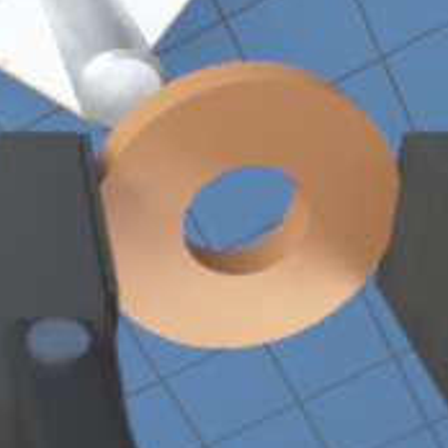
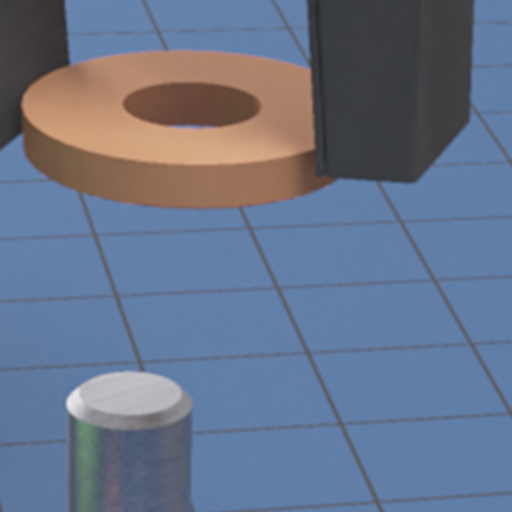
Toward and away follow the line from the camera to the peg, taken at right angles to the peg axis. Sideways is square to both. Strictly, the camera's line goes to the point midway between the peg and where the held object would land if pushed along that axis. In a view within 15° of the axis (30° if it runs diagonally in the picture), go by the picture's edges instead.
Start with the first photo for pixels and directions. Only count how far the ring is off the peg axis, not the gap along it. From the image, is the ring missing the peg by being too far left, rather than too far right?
No
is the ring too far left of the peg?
no
